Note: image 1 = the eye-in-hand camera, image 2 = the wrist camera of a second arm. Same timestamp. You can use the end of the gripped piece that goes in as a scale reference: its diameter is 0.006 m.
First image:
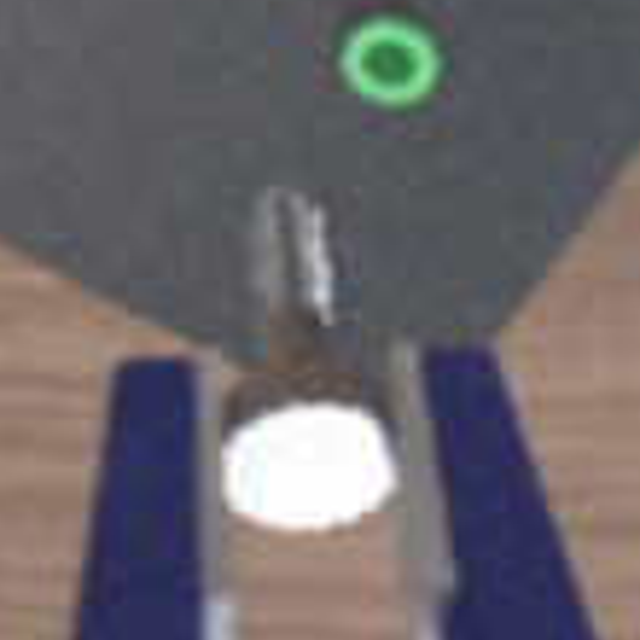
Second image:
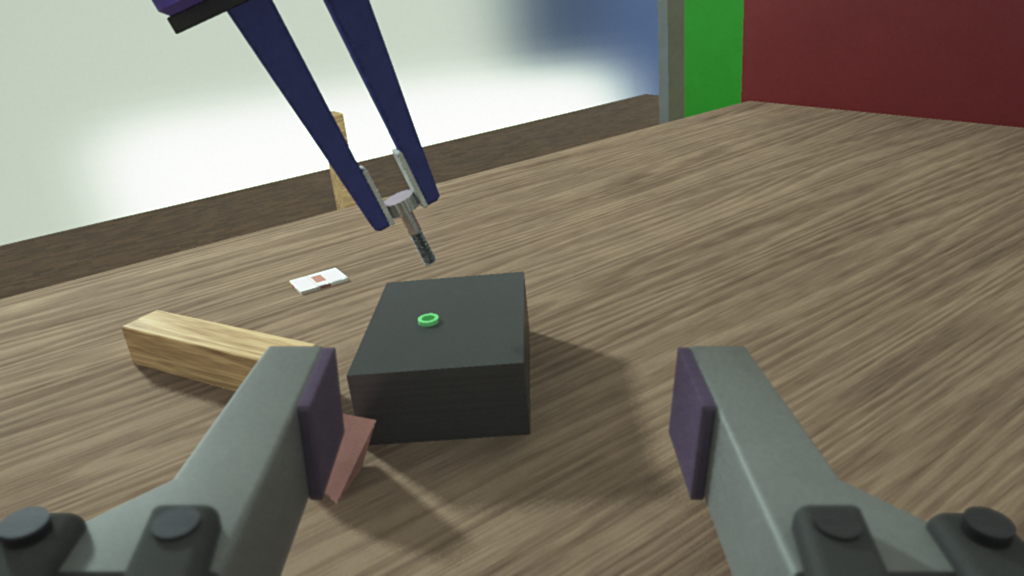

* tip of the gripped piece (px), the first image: (283, 211)
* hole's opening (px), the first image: (389, 64)
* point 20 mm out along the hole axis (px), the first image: (350, 177)
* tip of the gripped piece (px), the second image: (430, 262)
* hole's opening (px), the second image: (428, 318)
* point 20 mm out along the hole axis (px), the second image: (421, 277)
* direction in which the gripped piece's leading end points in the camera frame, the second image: [0.38, 0.81, 0.45]
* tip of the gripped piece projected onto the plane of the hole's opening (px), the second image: (438, 314)
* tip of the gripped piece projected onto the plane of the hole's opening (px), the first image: (341, 64)
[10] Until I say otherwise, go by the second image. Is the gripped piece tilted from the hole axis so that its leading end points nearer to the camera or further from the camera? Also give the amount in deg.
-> further, 2 degrees
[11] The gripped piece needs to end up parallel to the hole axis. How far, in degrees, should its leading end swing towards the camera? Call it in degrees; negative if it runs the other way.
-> 2
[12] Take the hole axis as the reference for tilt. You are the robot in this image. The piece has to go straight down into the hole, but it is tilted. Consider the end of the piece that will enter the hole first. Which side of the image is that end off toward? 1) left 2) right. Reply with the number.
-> 2
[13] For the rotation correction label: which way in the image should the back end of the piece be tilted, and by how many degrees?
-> Right, 17°
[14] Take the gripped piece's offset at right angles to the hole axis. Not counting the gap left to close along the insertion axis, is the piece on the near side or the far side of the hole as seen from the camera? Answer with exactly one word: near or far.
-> far
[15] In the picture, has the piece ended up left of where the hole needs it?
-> No
